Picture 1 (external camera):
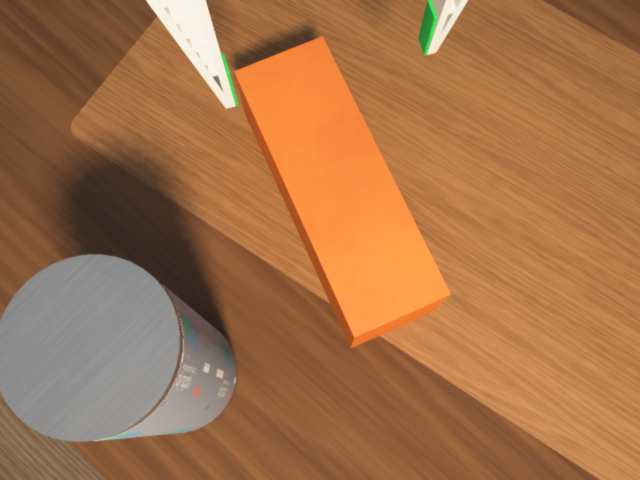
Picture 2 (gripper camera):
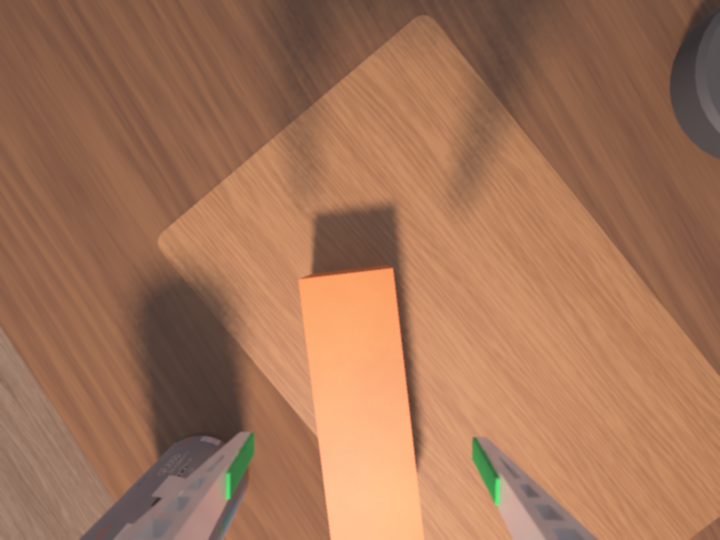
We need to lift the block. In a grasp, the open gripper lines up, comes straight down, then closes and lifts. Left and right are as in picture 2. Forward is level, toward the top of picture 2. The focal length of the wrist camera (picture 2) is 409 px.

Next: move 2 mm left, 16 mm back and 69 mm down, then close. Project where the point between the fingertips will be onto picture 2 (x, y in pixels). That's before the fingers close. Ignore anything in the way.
(359, 409)

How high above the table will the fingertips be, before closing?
43 mm

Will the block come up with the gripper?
Yes

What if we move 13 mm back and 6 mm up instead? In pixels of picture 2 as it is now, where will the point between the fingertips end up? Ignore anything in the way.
(362, 498)

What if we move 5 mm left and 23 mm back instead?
(347, 517)

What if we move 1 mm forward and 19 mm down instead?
(363, 417)

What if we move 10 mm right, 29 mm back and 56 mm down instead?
(386, 448)
